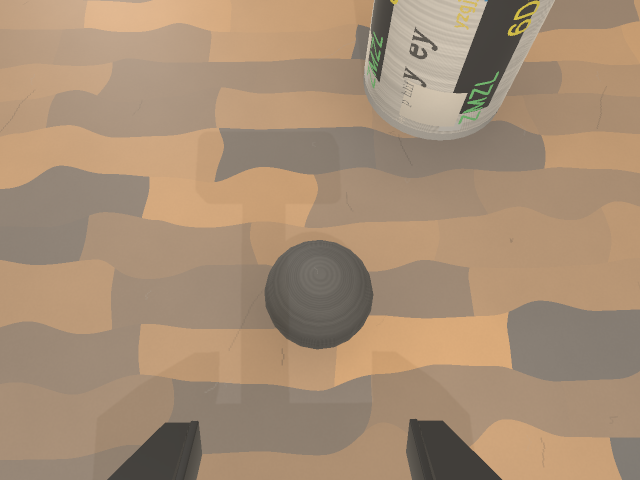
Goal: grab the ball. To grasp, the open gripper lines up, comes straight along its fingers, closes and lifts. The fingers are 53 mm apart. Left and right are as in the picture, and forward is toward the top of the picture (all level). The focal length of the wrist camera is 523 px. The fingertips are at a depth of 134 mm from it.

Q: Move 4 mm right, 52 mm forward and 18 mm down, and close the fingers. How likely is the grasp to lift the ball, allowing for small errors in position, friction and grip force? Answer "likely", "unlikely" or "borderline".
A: borderline
